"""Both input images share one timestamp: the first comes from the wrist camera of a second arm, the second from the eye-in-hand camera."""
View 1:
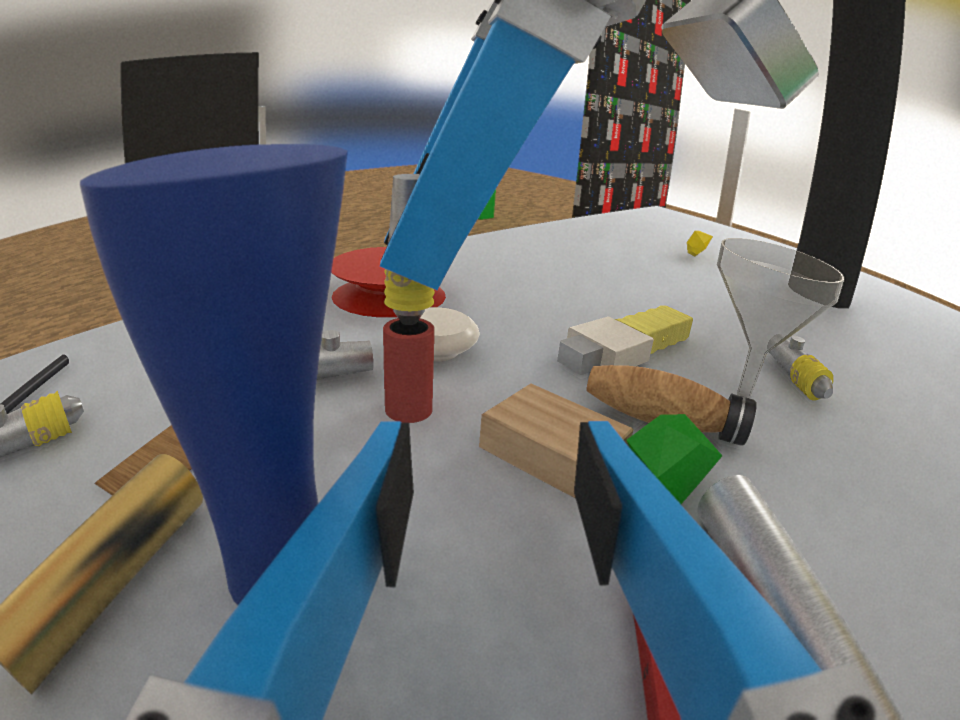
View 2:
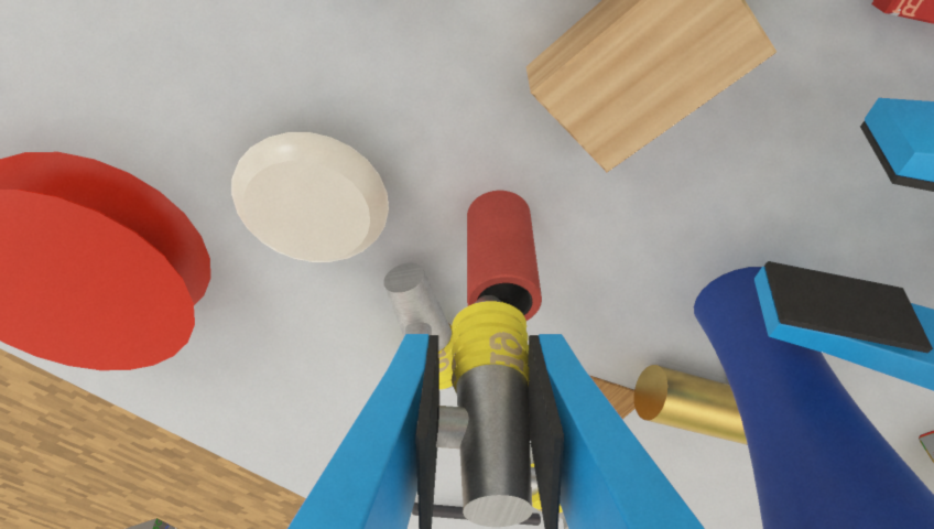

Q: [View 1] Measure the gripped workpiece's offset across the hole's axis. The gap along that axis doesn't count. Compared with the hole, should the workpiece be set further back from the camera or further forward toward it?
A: Further forward
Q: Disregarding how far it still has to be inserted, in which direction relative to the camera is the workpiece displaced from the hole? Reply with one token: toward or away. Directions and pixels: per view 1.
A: away
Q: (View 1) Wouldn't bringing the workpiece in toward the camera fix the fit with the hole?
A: Yes
